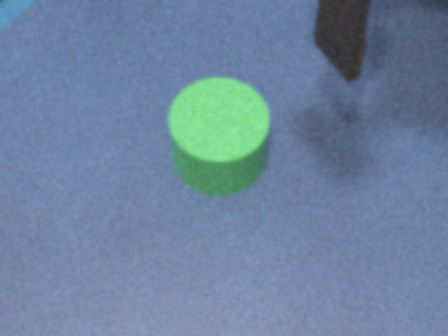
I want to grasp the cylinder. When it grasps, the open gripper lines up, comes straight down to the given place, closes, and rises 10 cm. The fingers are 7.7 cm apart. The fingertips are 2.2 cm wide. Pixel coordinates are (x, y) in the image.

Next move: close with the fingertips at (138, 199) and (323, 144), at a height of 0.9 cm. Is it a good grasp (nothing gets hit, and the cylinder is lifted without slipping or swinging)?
Yes
